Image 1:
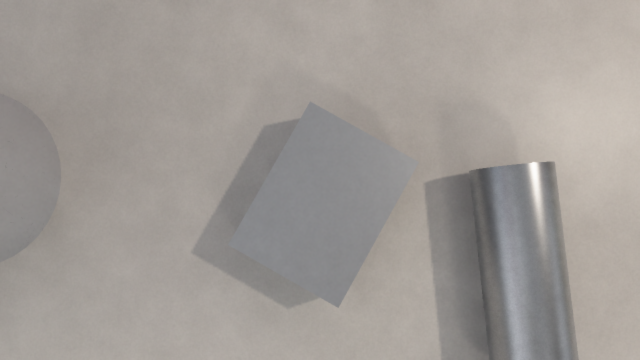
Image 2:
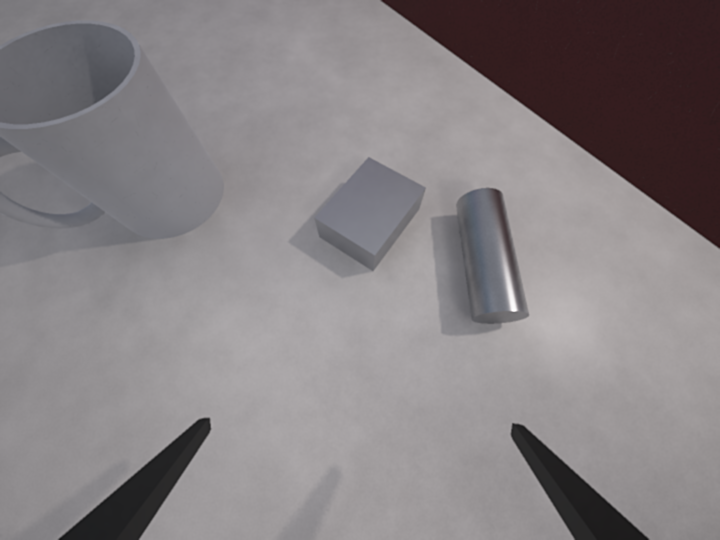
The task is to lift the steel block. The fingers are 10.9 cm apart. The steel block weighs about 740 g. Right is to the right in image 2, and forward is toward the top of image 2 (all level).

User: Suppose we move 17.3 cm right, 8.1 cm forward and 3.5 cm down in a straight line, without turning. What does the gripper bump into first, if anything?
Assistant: Nothing
